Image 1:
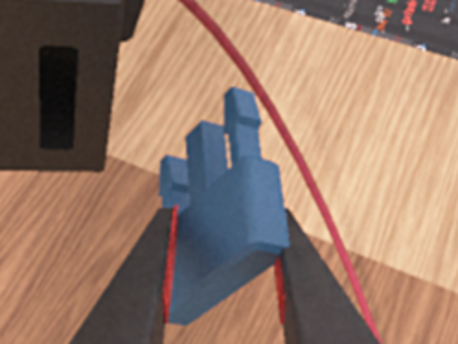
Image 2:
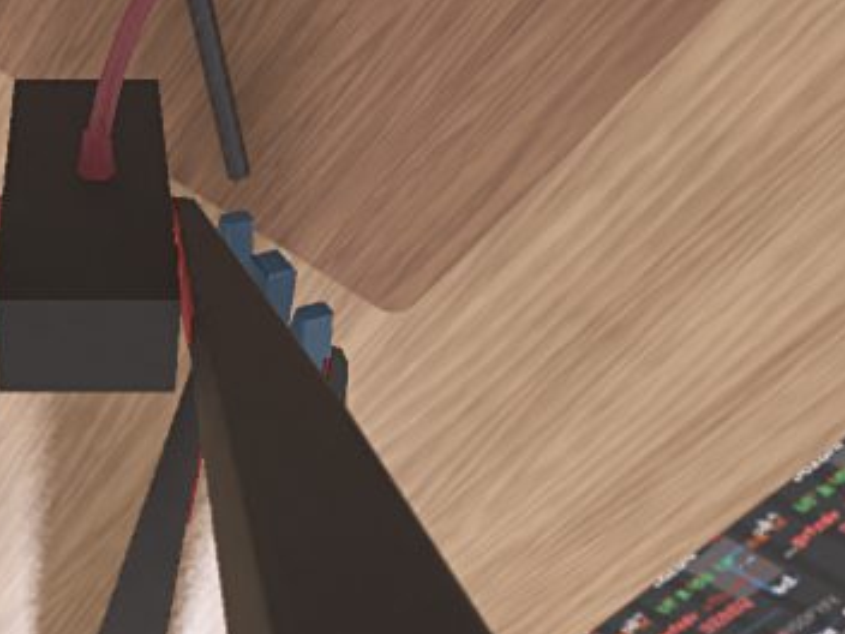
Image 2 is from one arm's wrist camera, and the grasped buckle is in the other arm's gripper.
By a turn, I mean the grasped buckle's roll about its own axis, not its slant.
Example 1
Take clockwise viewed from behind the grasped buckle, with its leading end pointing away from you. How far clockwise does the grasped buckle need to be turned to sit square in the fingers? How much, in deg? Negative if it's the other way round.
-31
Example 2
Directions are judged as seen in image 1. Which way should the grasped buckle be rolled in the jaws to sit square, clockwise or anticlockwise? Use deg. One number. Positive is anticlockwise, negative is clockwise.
+31
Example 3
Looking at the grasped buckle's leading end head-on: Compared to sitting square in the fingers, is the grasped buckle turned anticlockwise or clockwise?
anticlockwise
